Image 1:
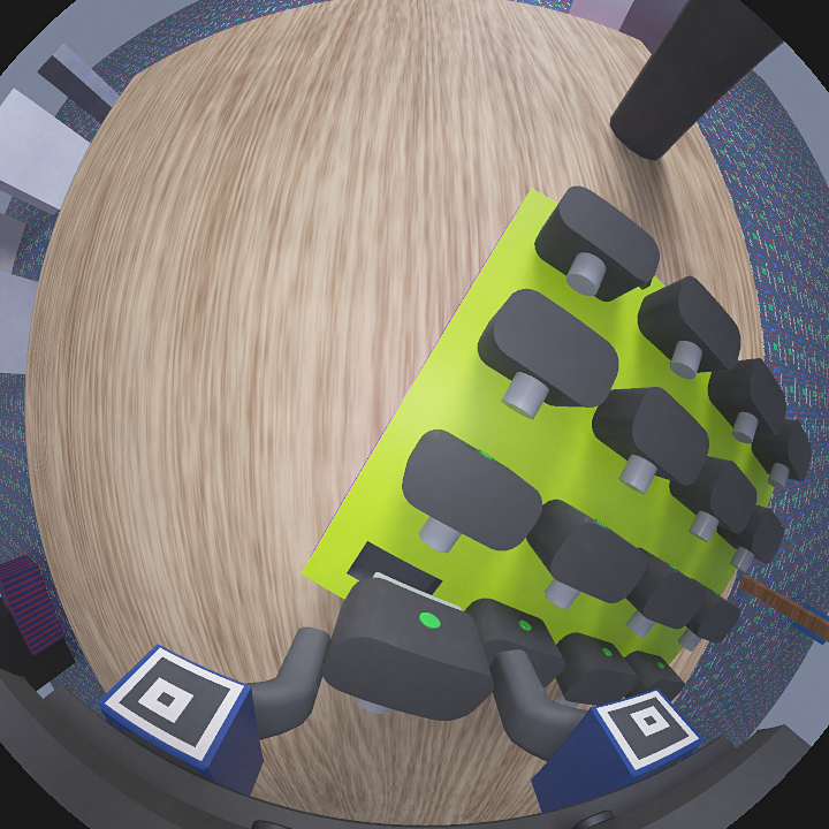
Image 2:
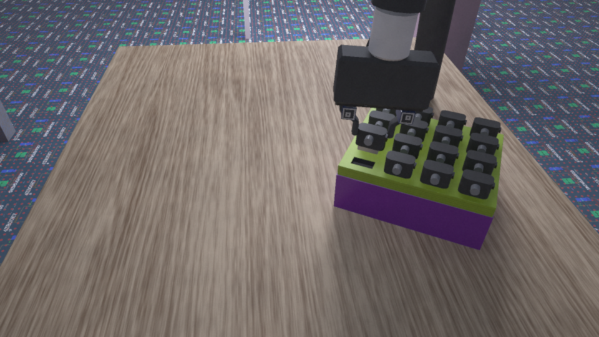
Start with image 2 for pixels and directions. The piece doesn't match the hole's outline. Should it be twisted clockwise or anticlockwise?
clockwise

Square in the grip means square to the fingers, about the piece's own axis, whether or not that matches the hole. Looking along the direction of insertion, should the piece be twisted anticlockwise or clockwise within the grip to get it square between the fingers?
anticlockwise

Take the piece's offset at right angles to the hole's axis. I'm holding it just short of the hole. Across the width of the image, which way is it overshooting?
To the right.

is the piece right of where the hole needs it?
yes

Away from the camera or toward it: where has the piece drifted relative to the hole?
Away from it

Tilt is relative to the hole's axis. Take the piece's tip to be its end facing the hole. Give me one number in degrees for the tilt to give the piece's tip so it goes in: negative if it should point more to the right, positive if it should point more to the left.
-3°

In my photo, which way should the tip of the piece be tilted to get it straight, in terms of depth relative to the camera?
Away from the camera

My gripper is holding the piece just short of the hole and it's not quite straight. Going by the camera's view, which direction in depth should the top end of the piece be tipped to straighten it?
Toward the camera
